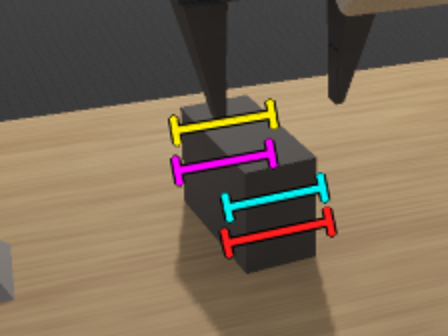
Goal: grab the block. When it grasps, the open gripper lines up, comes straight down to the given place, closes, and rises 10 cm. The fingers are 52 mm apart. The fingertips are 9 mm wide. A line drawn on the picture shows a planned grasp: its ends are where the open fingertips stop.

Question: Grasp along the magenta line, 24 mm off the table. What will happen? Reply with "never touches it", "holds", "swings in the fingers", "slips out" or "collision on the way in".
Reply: holds
